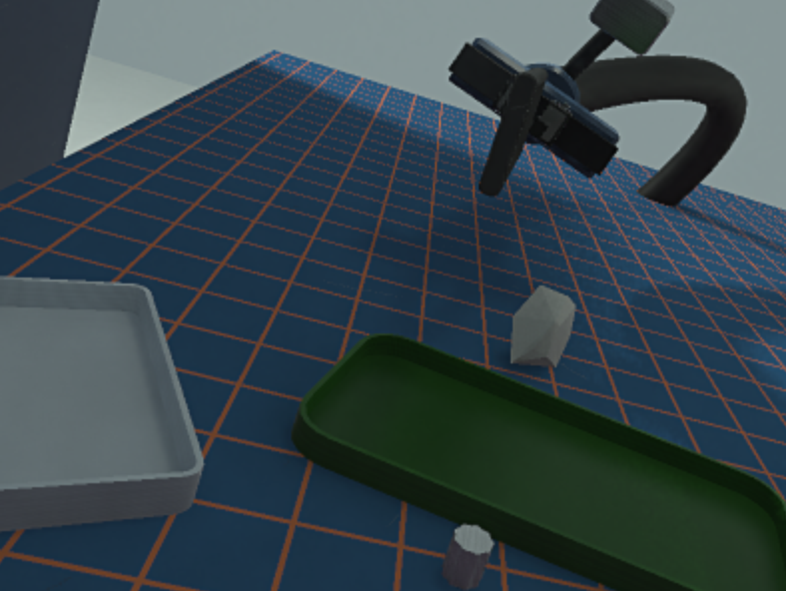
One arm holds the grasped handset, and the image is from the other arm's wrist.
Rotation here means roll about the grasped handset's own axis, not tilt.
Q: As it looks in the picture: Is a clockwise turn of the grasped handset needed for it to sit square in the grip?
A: Yes
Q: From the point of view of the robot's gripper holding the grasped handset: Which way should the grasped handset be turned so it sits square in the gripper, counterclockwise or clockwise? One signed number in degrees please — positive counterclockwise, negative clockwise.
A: 16
